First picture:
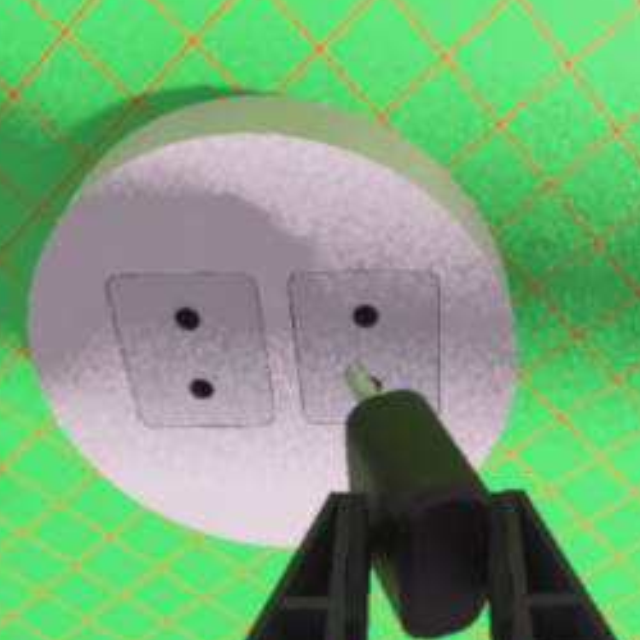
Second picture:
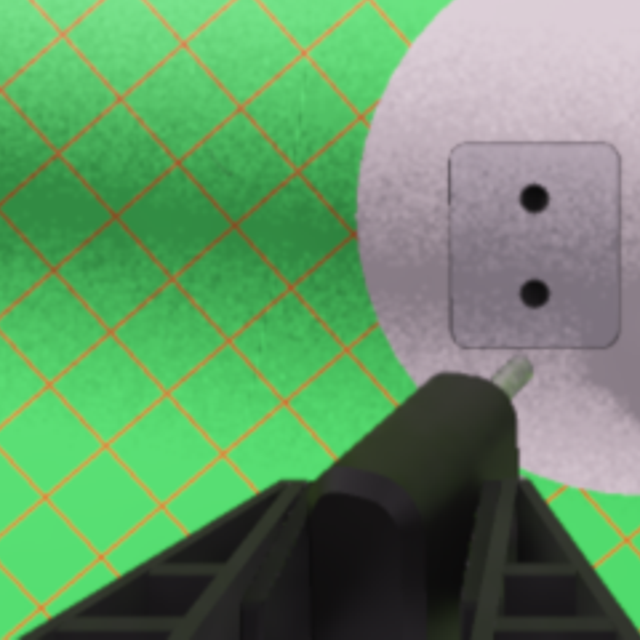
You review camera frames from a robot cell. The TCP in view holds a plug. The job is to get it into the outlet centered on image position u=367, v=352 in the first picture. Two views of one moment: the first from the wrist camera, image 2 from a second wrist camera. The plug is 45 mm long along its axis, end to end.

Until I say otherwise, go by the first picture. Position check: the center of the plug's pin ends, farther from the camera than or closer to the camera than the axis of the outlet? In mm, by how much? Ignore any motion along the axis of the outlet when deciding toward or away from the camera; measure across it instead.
14 mm closer
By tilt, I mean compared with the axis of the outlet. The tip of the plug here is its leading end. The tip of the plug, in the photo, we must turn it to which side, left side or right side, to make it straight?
right
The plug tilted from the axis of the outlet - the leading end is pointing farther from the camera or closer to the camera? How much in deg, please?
3 deg farther
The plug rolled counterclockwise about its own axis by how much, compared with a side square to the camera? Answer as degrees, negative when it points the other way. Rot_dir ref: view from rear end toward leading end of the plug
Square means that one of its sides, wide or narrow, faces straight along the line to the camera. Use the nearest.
-21
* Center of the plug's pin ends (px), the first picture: [357, 415]
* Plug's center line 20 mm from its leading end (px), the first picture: [393, 477]
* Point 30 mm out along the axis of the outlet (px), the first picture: [362, 431]
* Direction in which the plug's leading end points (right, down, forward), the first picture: [-0.36, -0.61, 0.70]
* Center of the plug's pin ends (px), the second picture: [522, 427]
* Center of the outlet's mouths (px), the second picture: [534, 246]
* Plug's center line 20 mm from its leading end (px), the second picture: [461, 498]
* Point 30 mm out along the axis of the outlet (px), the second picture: [527, 304]
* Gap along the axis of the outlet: 44 mm
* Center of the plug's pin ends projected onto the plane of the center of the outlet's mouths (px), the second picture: [533, 317]
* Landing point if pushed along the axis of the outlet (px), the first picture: [365, 297]
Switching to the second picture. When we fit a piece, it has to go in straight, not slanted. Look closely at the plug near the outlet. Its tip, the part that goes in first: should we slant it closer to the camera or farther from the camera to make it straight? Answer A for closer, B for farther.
B
